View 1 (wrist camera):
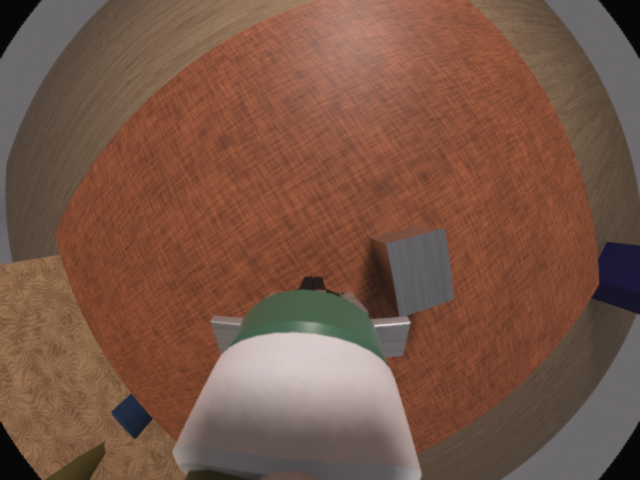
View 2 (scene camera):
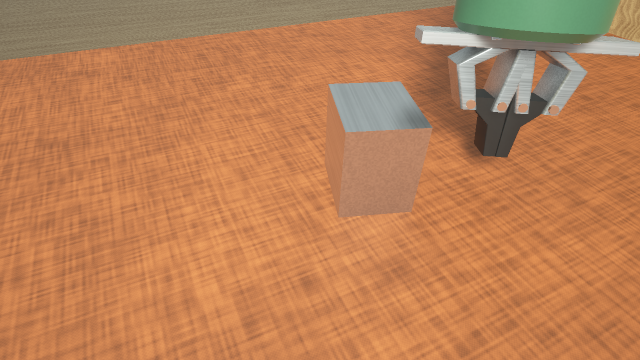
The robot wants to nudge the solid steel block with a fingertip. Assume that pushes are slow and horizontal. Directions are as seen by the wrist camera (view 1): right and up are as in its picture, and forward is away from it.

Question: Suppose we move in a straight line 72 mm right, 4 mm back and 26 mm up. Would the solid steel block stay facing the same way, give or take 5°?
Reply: No.
